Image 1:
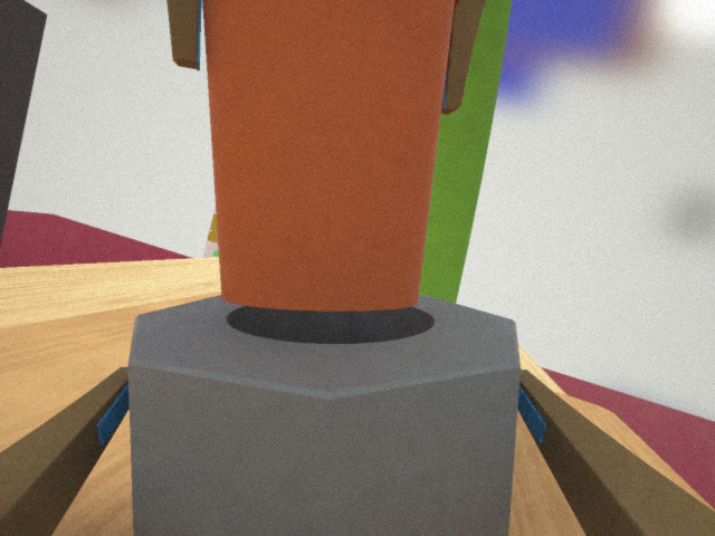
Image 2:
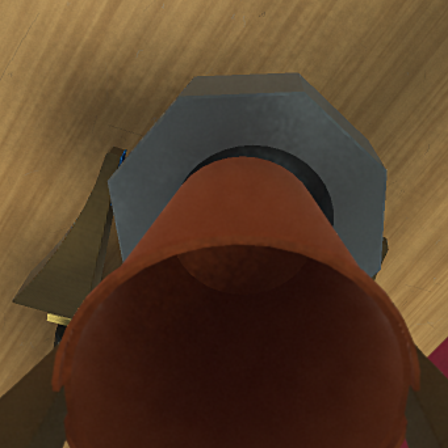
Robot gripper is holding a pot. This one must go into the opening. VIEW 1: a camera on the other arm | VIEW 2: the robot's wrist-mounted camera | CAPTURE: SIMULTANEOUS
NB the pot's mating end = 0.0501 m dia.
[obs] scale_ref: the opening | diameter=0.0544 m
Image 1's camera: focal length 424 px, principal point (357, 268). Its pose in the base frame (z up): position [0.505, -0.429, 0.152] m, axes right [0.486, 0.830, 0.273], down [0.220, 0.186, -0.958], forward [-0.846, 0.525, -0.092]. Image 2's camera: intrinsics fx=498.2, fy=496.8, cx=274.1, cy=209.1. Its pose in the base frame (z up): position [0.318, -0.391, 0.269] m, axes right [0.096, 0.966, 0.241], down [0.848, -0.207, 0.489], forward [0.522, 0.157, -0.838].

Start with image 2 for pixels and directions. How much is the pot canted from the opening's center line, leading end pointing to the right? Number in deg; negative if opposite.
-2
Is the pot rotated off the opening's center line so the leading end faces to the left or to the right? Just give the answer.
Left
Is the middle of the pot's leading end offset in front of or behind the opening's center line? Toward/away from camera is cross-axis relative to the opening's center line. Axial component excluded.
Behind
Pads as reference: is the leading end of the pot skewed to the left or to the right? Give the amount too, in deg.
0°
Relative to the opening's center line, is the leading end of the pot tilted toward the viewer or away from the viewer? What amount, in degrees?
4° away
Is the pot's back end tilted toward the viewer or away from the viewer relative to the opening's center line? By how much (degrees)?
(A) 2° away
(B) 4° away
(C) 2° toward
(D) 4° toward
D
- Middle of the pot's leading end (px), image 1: (321, 298)
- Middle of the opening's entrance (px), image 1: (332, 314)
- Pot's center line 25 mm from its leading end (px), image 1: (324, 202)
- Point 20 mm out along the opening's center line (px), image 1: (333, 240)
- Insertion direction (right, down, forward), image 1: [-0.03, 0.99, 0.11]
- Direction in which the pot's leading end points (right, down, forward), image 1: [-0.03, 1.00, 0.02]
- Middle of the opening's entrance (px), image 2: (253, 221)
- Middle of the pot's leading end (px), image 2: (243, 229)
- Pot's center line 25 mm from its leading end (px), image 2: (242, 264)
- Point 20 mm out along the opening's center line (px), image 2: (252, 251)
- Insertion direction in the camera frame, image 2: [-0.01, -0.42, 0.91]
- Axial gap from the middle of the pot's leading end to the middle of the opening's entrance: 4.7 mm
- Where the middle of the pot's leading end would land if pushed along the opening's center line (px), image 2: (244, 223)
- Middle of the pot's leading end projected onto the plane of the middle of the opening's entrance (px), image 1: (321, 316)
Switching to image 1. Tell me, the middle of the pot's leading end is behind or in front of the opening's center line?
In front
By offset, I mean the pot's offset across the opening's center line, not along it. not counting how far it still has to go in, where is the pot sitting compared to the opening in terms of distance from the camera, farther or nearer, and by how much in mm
nearer, 1.7 mm
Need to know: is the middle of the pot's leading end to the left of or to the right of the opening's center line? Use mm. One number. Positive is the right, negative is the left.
-2.9
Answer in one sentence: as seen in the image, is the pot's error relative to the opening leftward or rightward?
Its error is leftward.
